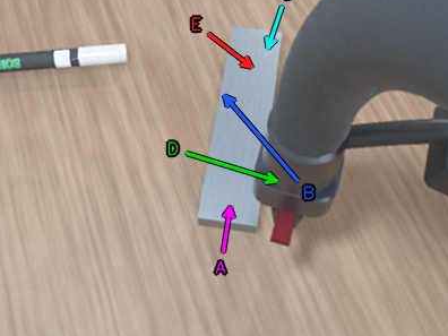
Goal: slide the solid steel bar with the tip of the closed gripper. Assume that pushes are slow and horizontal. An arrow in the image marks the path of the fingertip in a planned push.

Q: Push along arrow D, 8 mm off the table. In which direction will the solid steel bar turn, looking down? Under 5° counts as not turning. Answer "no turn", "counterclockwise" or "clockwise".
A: counterclockwise
